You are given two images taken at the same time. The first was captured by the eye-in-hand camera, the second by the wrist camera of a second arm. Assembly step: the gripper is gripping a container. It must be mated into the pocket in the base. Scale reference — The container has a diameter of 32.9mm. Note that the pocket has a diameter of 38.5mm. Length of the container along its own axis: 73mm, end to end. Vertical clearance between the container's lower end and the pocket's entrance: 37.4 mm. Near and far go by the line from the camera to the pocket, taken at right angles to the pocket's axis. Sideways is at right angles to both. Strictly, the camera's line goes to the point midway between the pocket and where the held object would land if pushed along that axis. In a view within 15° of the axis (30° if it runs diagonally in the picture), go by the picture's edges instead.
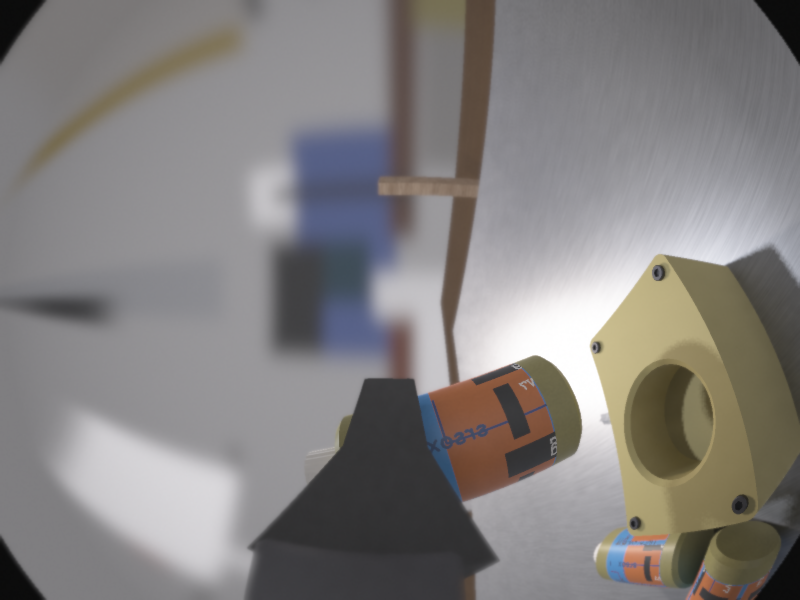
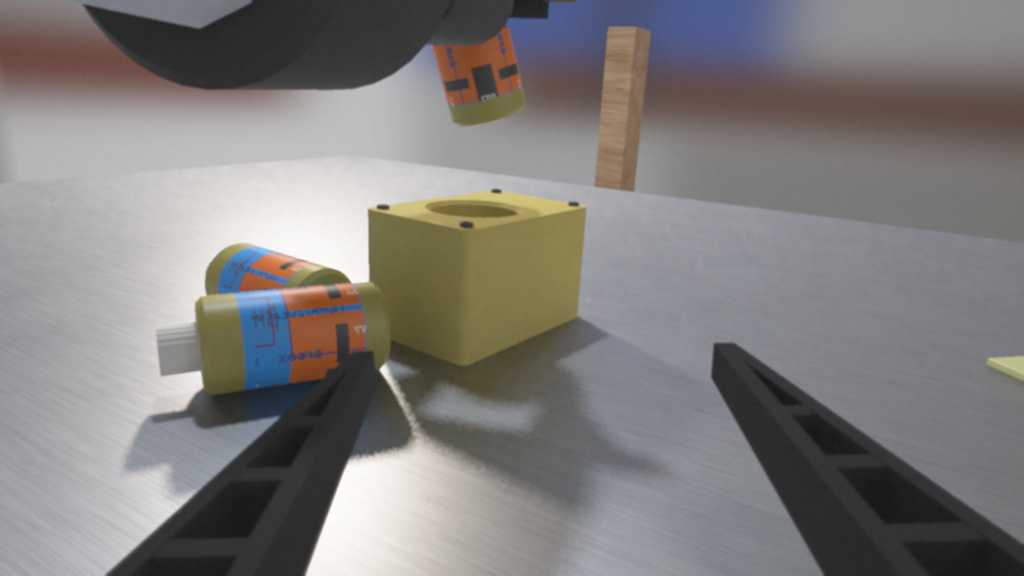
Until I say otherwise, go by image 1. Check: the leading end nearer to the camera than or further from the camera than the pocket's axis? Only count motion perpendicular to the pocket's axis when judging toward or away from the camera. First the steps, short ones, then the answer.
Image 1: leading end at (554,404), pocket at (664,424)
Image 2: leading end at (490,116), pocket at (474,208)
Let g be the gap along the axis, d the offset away from image 1's camera, and s the offset downward in image 1
s ≈ -14.3 mm
In image 1 it looks 30.0 mm out along the axis: 0.64 g + 0.76 d + 0.08 s = 30.0
In image 2 it looks 39.7 mm out along the axis: 0.98 g + 0.14 d - 0.11 s = 39.7
Solving: g = 37.6 mm, d = 9.3 mm
Answer: further

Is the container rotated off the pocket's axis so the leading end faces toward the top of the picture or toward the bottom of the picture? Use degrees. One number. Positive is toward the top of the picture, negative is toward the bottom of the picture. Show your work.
Leading end at (554,404)
30 mm back along its center line: (460,442)
If it were straight, that would be at (456,412)
The difference has a component of 29.4 px toward the bottom of the picture
At about 3.56 px/mm, that's 29.4 / 3.56 = 8.3 mm
Its tail end leans asin(8.3 / 30) = 16° that way, so its leading end points toward the top of the picture
Answer: 16
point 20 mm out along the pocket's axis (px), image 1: (623,438)
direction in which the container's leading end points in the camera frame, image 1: [0.96, -0.29, 0.02]
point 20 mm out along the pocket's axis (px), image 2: (476,160)
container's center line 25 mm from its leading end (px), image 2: (475,57)
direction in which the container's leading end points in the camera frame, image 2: [0.23, 0.90, 0.37]
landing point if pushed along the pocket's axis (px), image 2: (486,202)
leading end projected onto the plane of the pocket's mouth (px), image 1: (639,388)

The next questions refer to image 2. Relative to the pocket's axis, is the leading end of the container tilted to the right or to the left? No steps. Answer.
right

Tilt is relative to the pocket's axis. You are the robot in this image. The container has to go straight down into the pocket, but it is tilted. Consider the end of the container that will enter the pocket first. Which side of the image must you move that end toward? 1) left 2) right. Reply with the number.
1
